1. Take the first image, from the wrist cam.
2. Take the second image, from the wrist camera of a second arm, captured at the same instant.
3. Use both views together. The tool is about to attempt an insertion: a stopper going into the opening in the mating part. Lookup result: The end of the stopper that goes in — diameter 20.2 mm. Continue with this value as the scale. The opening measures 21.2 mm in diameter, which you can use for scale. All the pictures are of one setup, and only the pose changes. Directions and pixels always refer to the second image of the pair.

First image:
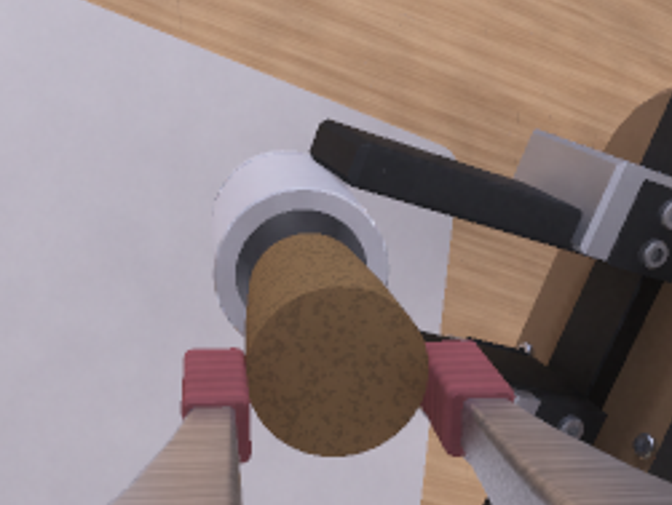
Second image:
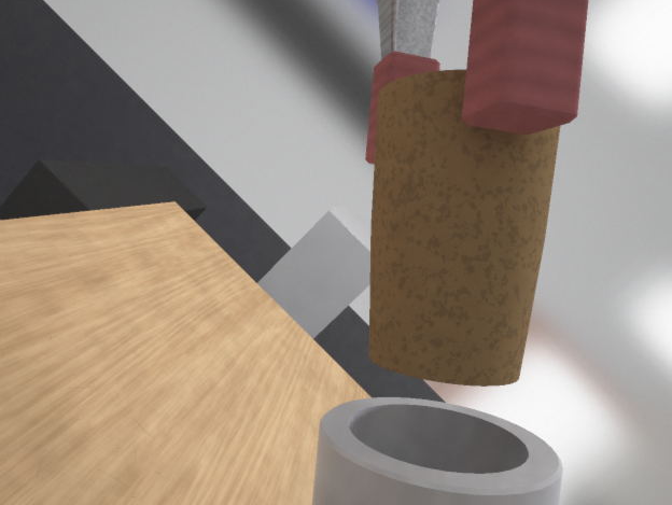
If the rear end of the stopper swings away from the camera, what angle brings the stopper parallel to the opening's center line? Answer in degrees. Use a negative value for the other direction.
0

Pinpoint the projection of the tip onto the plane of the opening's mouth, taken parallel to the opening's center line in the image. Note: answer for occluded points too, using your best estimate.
(435, 433)

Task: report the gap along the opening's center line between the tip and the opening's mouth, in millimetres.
8.3

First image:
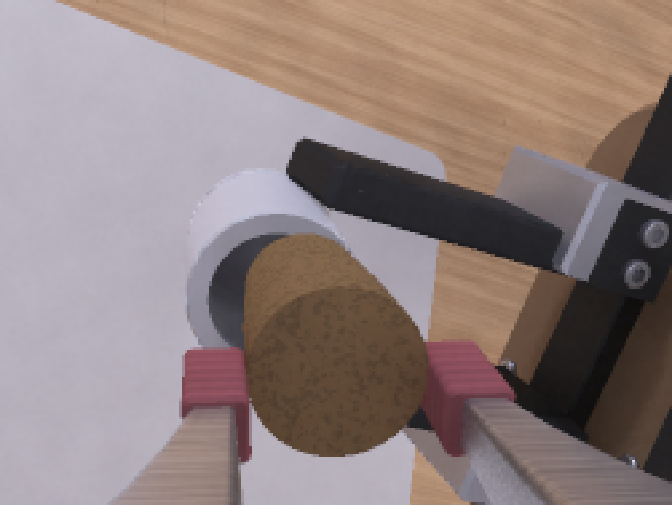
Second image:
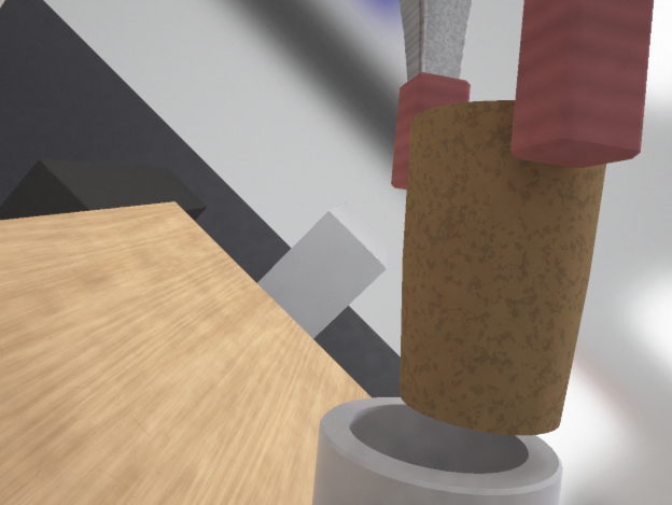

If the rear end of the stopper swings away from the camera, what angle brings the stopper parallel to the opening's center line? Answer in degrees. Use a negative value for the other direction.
+1

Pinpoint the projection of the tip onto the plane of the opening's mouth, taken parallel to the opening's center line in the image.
(472, 445)

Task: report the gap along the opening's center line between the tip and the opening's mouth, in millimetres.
4.7

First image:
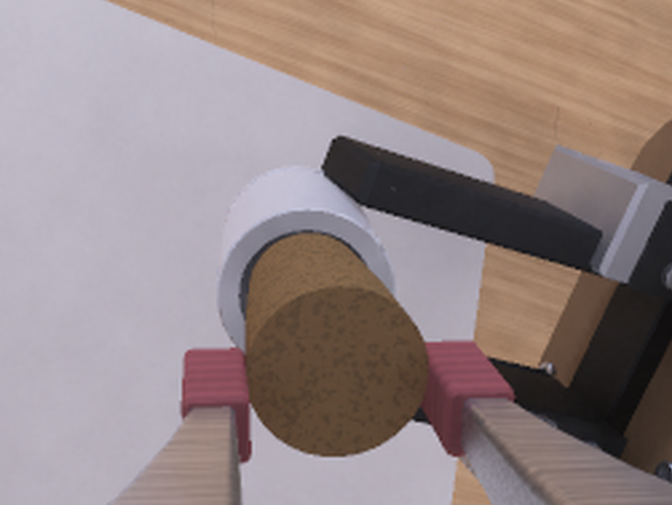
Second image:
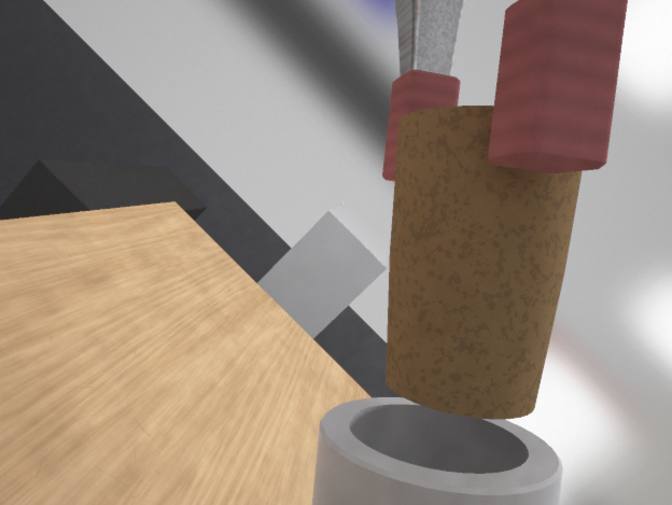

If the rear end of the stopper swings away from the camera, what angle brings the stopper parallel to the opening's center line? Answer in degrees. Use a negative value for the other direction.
+2

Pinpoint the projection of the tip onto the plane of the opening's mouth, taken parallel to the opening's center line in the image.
(453, 432)

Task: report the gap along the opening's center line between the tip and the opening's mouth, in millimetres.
5.2

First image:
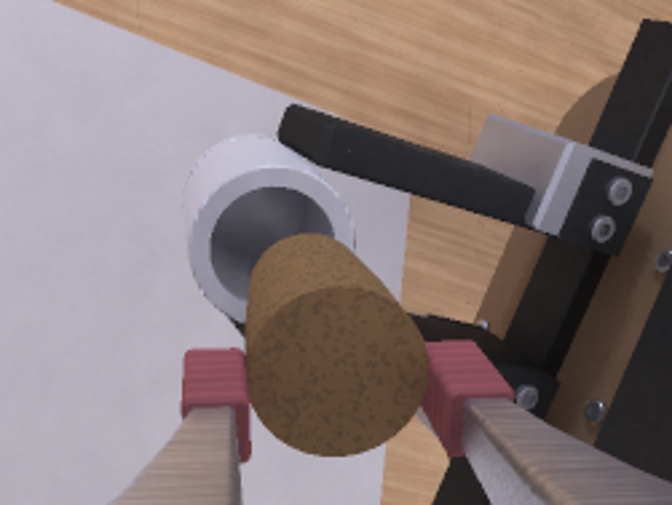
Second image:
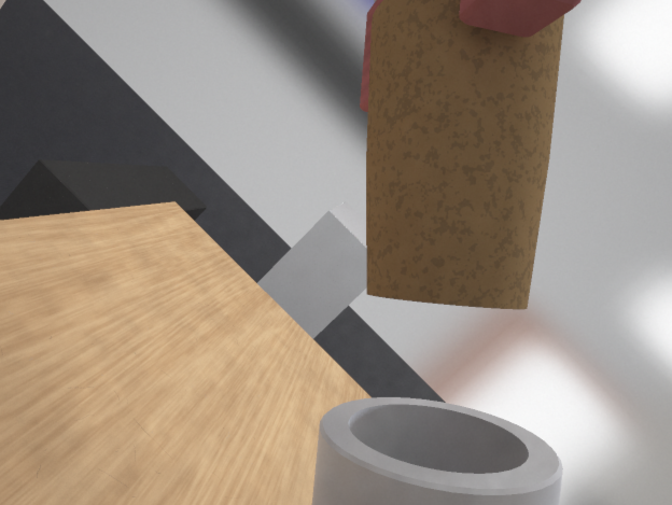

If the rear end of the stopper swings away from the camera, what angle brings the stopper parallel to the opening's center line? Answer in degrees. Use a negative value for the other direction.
-3

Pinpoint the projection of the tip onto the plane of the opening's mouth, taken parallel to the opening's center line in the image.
(430, 443)

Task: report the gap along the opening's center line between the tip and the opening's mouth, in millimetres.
16.4

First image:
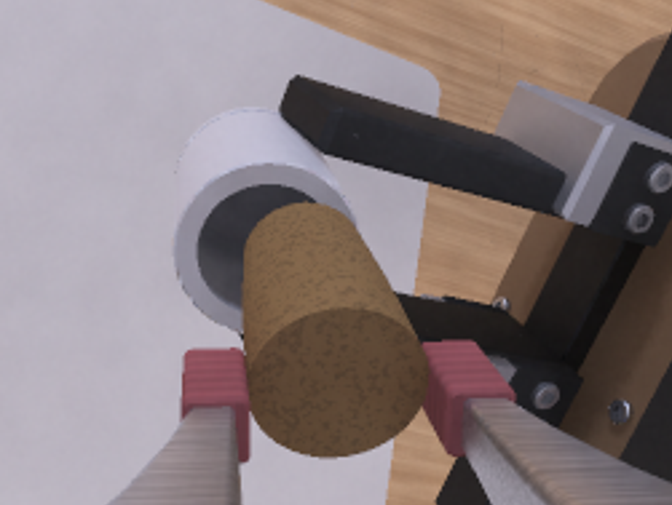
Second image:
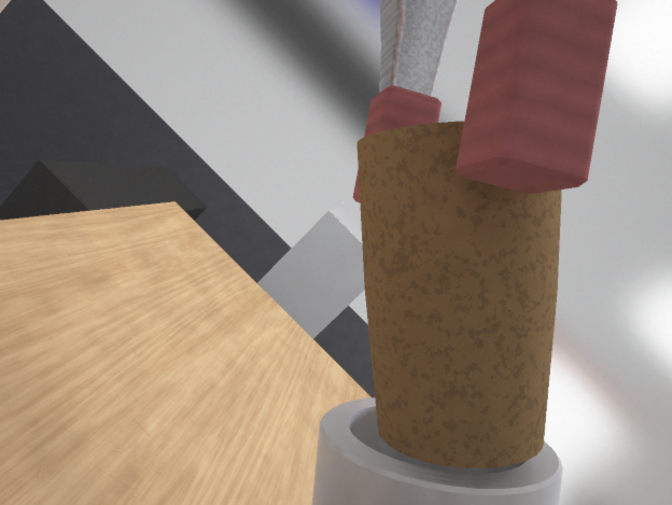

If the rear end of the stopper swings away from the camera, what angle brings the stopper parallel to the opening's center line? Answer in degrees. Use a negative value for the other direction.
+4

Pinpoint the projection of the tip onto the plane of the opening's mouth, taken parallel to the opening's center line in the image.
(455, 450)

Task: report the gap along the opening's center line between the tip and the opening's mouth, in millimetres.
2.3

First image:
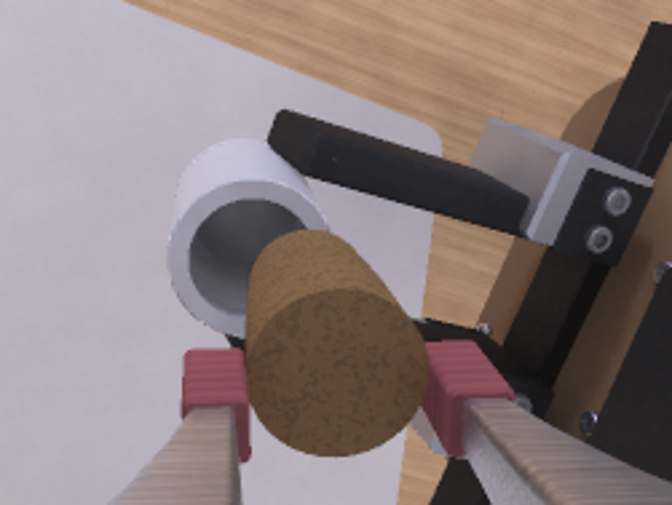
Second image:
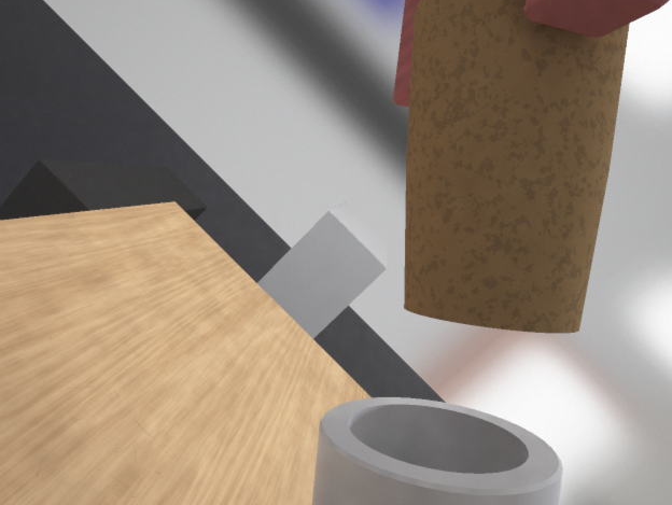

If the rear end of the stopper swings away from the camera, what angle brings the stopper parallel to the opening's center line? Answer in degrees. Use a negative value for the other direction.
0

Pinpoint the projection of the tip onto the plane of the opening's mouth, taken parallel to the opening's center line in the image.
(473, 460)

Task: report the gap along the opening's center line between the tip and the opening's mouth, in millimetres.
15.4
